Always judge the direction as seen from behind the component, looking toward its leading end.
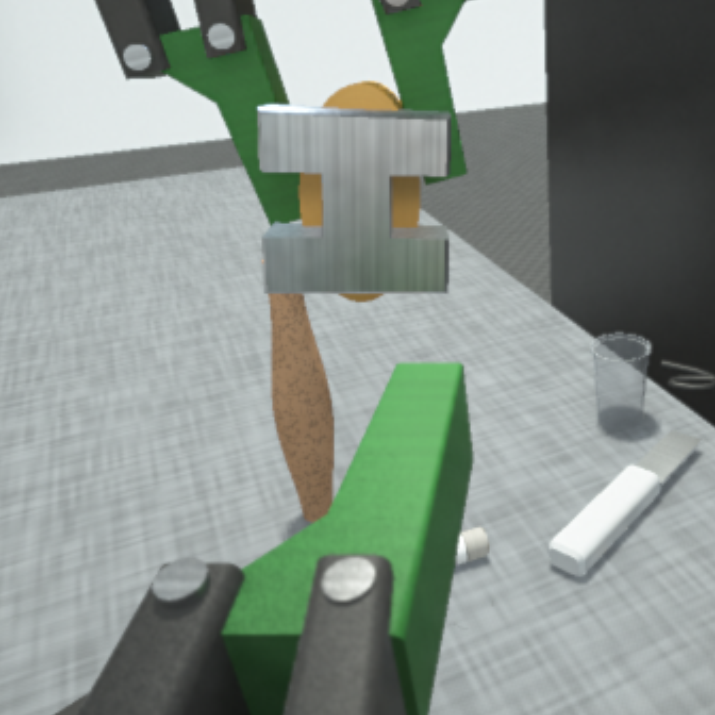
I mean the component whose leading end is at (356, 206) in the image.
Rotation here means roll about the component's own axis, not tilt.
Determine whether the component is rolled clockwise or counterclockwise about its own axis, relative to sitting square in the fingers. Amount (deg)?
17° counterclockwise
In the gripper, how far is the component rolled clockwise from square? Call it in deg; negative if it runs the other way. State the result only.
-17
